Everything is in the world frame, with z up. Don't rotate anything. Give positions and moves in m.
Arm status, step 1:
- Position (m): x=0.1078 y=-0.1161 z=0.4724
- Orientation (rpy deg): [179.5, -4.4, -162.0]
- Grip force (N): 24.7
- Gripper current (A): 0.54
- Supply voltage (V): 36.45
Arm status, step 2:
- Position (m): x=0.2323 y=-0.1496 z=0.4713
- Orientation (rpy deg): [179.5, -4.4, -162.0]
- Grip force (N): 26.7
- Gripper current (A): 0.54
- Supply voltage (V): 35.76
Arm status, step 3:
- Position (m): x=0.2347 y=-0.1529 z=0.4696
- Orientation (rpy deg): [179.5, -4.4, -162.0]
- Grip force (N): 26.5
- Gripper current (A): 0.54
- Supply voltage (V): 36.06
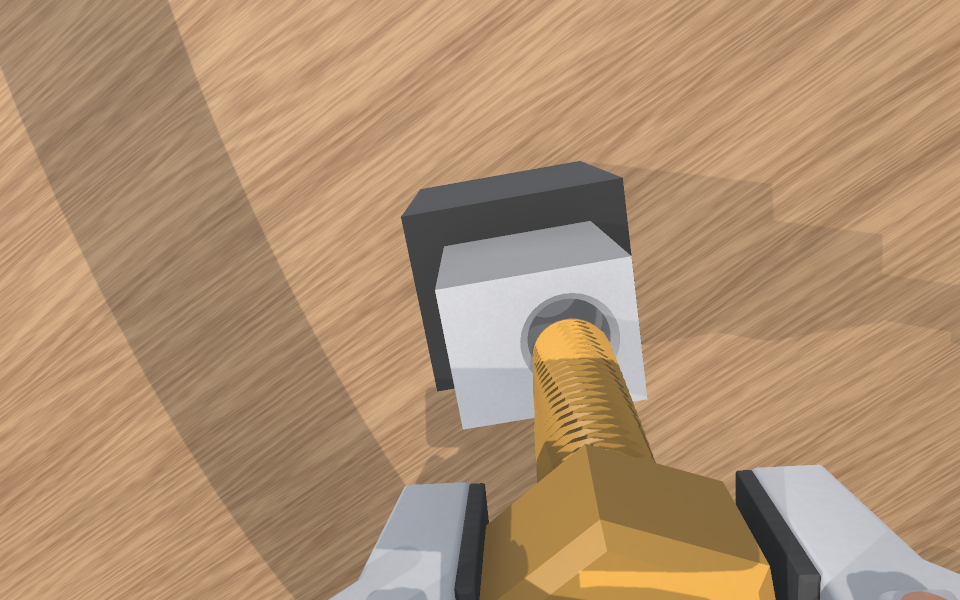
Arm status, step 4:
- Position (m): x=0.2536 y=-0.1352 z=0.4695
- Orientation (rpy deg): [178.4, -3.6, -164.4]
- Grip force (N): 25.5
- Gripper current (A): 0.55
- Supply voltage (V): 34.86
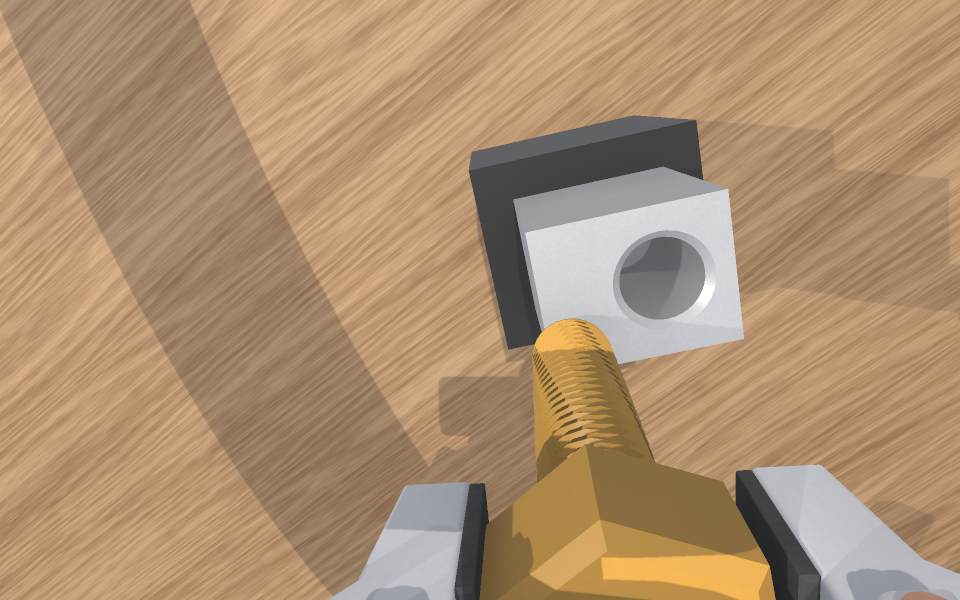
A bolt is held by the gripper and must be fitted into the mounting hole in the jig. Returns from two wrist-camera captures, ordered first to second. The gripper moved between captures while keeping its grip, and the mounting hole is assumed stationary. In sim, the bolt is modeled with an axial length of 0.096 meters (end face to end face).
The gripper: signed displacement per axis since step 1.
x=0.1458 y=-0.0191 z=-0.0029

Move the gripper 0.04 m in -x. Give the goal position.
x=0.2136 y=-0.1352 z=0.4695
